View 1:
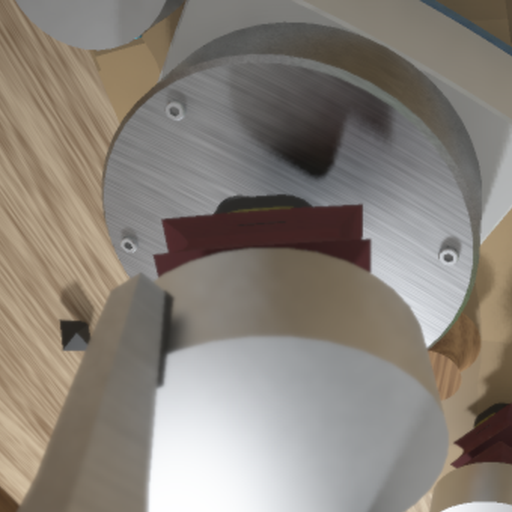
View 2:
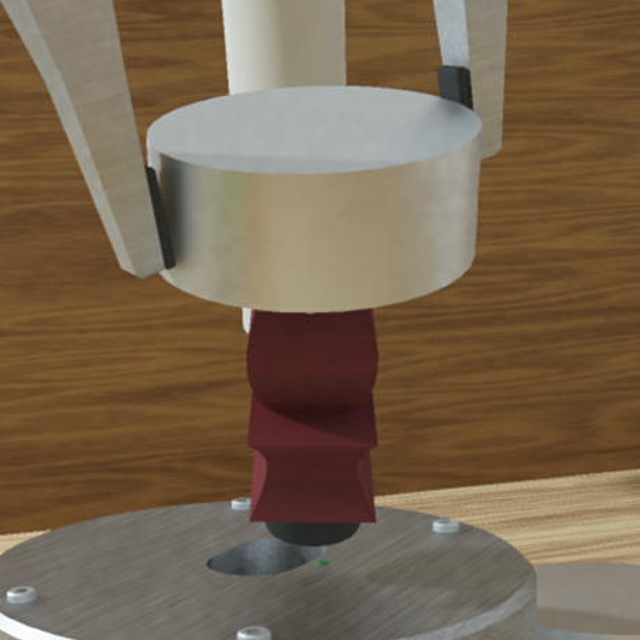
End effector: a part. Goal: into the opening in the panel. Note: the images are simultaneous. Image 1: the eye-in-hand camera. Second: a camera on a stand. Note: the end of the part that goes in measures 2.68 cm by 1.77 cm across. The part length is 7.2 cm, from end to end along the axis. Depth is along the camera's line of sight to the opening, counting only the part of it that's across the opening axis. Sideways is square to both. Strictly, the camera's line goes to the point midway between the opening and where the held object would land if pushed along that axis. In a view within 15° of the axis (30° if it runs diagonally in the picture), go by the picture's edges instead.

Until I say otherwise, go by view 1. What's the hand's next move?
Swing the part's back end 14 degrees left and 10 degrees away from the camera, pivoting on its leading end. Roll it 28 degrees clockwise, as seen from its back end. Shift the part 9.9 mm away from the camera. Then push it straight in.
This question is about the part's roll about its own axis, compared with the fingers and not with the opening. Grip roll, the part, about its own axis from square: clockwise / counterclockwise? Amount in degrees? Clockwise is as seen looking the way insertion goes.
31 degrees clockwise
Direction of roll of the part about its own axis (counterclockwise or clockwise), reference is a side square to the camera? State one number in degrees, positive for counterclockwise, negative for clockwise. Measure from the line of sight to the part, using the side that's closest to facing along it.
4
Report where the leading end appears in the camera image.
[265, 226]
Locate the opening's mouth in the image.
[262, 233]
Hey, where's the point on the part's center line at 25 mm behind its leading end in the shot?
[265, 287]
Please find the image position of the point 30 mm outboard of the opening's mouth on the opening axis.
[224, 305]
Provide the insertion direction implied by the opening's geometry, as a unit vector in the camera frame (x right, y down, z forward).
[0.31, -0.73, 0.61]
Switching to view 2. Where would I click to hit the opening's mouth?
[266, 556]
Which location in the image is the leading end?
[312, 509]
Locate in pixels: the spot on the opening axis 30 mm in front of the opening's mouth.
[260, 400]
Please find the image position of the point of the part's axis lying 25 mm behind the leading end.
[311, 387]
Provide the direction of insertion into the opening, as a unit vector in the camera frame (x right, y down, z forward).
[0.05, 0.99, 0.14]
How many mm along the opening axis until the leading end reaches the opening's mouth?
9.9 mm
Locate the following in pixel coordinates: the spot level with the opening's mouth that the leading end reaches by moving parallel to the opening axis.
[313, 561]
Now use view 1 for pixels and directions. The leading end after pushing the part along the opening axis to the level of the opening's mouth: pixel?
[276, 205]
